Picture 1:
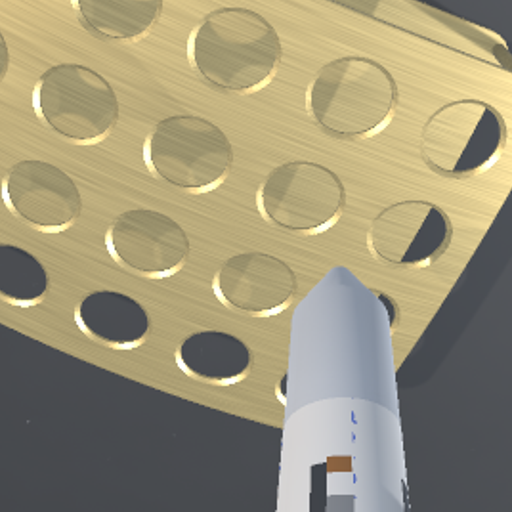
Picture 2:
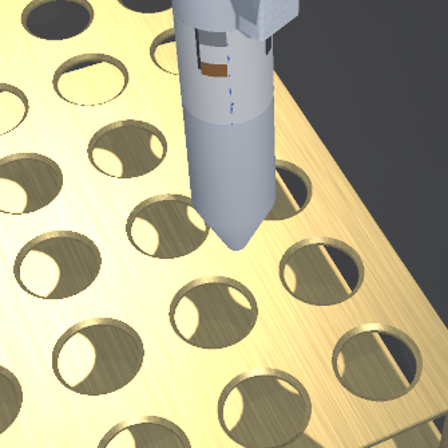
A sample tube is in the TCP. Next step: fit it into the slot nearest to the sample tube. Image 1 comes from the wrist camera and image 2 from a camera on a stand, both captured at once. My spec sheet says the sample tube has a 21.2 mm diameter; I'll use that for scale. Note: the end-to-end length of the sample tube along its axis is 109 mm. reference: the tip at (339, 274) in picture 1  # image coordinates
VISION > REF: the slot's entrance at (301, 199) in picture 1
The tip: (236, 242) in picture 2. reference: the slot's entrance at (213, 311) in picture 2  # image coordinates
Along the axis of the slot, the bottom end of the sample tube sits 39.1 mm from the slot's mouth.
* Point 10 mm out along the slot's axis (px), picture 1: (301, 217)
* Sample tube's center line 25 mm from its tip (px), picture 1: (340, 339)
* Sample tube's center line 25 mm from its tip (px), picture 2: (232, 178)
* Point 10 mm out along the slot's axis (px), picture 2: (212, 290)
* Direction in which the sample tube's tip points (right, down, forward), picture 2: [-0.01, 0.69, 0.72]
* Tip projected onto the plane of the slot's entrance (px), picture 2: (237, 328)
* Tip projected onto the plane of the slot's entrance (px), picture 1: (333, 198)
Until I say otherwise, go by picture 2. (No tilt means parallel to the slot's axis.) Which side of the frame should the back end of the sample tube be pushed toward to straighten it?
Right
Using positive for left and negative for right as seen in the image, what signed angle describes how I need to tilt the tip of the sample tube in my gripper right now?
2°
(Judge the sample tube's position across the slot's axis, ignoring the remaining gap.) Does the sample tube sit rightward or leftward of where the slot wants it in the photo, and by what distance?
Rightward, 6.8 mm
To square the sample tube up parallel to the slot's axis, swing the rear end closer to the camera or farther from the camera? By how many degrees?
1° closer
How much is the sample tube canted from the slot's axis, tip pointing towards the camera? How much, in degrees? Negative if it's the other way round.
+1
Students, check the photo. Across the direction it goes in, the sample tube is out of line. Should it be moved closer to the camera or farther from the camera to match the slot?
Farther
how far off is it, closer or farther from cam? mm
closer, 6.1 mm
